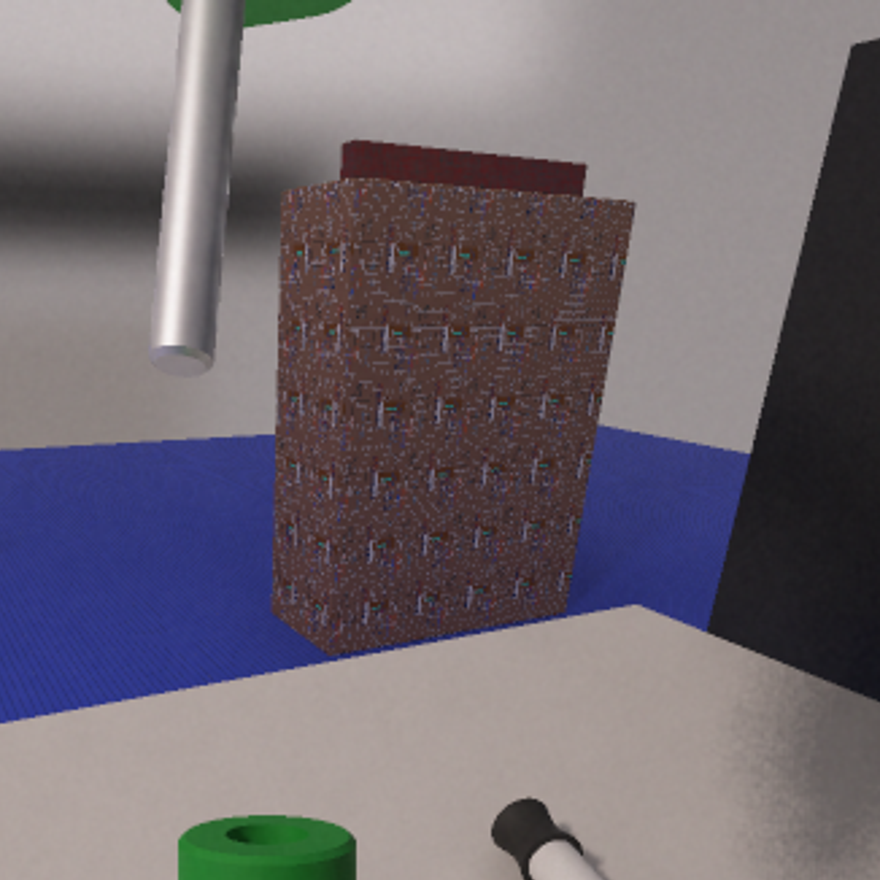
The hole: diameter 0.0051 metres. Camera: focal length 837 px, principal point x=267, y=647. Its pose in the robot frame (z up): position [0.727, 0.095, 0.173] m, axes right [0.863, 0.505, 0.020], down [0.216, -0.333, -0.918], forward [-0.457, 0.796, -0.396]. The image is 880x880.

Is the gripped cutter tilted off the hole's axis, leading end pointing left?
Yes
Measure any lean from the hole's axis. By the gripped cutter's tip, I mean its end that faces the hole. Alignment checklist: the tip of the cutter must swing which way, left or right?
right
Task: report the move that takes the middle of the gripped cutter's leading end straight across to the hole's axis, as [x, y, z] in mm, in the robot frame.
[7.9, -2.1, 2.4]
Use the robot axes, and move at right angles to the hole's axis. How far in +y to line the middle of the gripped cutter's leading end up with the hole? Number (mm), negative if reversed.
-2
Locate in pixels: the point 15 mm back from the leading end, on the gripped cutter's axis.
x=199, y=156
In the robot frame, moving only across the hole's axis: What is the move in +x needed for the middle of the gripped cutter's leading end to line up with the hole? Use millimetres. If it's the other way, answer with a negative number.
8
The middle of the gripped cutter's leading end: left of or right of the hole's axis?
Left
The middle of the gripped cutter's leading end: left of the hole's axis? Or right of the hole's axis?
Left
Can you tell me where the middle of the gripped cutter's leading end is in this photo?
x=180, y=366
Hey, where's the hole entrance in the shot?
x=267, y=833
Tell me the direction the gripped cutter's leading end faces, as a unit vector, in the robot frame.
[0.19, -0.44, -0.88]
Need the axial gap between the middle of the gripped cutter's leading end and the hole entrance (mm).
30
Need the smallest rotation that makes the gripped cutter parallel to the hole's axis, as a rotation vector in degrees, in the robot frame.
[8, 0, 2]
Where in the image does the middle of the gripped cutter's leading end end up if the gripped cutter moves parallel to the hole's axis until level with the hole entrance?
x=181, y=811
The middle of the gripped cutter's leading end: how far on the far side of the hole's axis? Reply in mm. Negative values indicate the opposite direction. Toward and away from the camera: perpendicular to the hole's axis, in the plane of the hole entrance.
7
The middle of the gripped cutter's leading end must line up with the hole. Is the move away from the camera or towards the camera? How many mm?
7 mm towards
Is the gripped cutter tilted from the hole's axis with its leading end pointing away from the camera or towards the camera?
Towards
